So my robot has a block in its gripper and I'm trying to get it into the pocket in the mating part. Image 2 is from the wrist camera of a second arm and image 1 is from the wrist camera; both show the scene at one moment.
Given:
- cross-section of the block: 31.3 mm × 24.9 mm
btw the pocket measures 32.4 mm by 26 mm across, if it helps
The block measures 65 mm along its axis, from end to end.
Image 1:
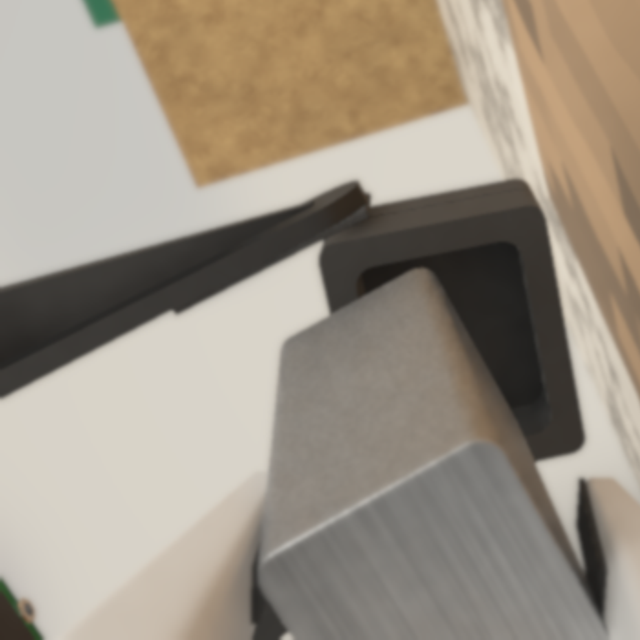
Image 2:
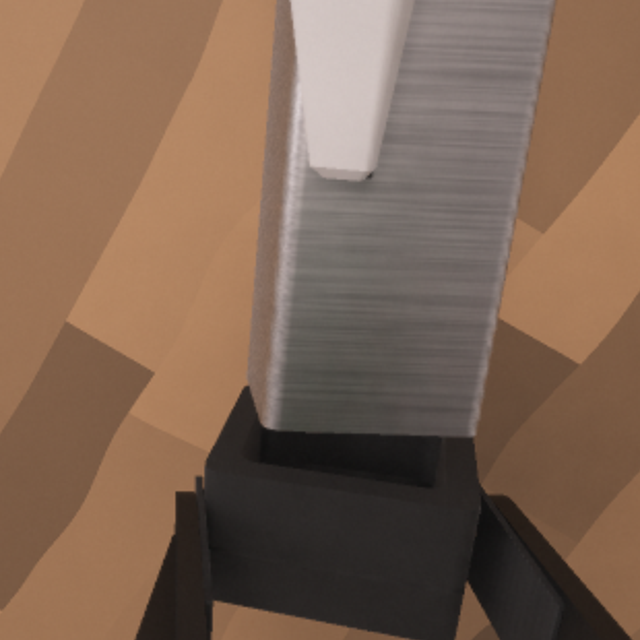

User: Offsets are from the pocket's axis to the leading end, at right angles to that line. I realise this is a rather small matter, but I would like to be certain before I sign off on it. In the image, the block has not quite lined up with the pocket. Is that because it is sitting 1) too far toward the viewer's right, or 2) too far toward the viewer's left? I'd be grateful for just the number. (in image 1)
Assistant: 2
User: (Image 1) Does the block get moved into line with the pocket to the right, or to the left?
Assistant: right
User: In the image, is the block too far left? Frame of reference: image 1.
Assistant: Yes
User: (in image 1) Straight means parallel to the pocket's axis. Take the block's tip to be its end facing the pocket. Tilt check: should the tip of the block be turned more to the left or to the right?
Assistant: right
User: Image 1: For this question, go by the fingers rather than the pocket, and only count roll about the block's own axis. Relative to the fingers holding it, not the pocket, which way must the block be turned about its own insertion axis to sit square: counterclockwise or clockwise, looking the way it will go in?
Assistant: Clockwise
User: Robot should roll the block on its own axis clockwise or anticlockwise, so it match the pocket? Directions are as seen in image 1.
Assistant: clockwise
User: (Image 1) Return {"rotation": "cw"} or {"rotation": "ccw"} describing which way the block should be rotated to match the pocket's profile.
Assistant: {"rotation": "cw"}
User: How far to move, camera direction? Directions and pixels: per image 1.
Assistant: 2.1 mm toward the camera.
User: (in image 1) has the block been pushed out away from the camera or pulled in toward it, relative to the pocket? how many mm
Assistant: pushed out away from the camera, 2.1 mm
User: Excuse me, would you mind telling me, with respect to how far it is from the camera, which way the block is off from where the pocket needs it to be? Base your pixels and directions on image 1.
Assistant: Too far from the camera
